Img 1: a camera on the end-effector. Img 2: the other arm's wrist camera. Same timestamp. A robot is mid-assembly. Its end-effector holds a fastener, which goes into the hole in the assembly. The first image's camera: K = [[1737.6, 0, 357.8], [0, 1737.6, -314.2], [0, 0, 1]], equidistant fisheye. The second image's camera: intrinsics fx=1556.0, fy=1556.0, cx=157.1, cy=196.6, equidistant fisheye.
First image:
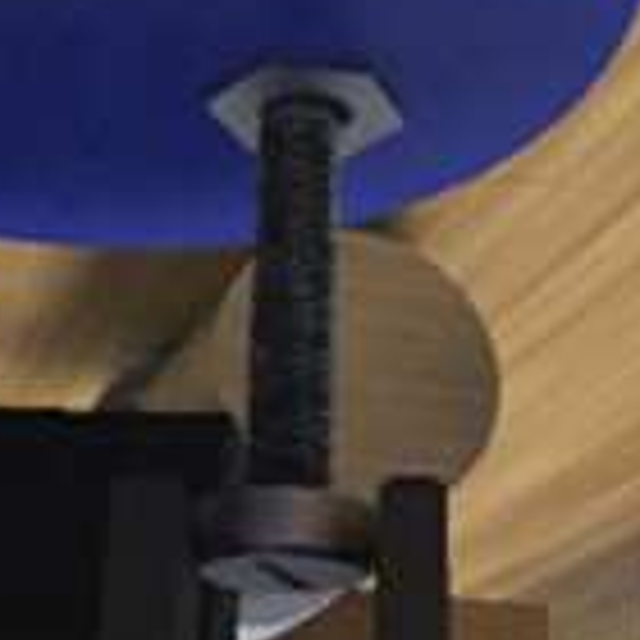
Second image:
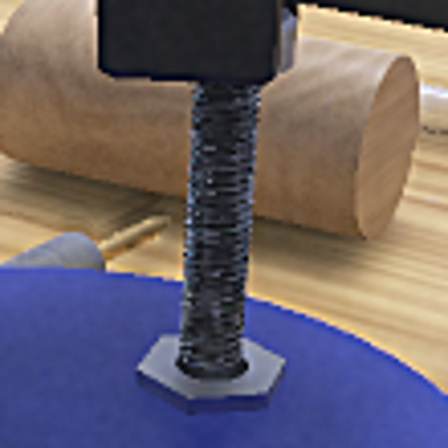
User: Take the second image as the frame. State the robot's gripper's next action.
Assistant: It's lined up and straight, so slide it straight in.
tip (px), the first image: (300, 126)
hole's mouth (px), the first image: (306, 114)
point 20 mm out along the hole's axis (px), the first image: (295, 378)
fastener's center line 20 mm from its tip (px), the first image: (290, 392)
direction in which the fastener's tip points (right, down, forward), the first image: [0.02, -0.73, 0.69]
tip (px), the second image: (210, 355)
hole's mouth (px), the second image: (212, 364)
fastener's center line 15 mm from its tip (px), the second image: (219, 203)
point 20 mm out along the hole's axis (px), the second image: (224, 160)
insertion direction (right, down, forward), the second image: [-0.04, 0.93, 0.36]
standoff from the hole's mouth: 1 mm
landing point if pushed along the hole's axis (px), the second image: (209, 365)
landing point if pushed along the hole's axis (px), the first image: (301, 113)
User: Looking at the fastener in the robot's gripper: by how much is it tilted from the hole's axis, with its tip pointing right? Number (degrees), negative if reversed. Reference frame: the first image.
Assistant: 0
